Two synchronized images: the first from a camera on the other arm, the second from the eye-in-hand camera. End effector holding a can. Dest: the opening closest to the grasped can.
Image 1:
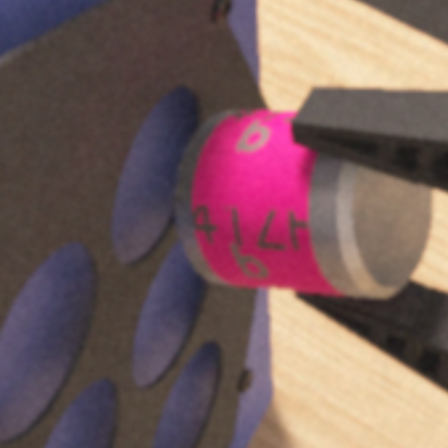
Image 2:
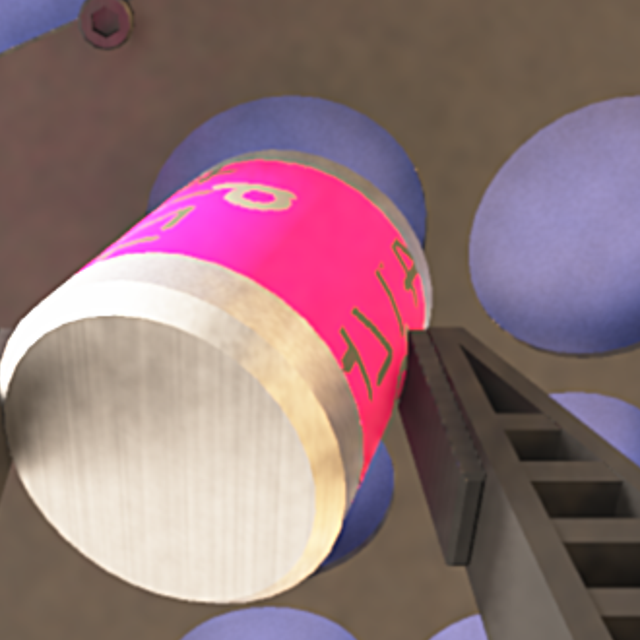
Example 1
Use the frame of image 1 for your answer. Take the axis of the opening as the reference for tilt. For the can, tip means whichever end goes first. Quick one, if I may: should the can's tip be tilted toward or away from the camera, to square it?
Toward
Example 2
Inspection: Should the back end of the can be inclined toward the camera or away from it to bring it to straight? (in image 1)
The back end should be inclined 19° away from the camera.
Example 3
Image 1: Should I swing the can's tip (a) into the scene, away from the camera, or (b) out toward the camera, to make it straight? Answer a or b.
b
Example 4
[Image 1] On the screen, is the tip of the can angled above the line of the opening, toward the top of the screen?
No
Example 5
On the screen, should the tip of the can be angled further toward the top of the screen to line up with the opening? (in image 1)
Yes
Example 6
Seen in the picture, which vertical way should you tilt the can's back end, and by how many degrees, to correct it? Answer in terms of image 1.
Down, 13°
